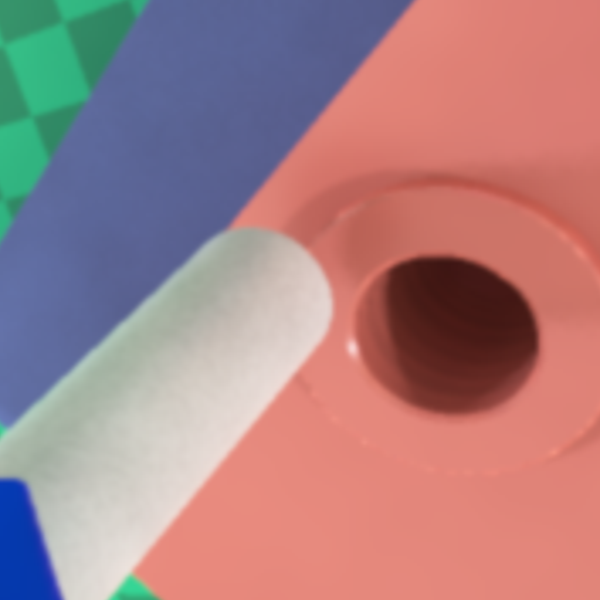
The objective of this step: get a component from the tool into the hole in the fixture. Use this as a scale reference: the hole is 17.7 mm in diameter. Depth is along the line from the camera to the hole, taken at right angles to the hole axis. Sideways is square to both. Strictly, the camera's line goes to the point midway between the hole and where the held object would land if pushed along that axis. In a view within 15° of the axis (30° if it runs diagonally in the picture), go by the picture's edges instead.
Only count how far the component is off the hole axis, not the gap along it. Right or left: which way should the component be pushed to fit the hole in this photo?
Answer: It should be pushed to the right.
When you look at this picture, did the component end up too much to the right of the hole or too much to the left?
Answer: left
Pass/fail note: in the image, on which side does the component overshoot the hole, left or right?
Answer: Left
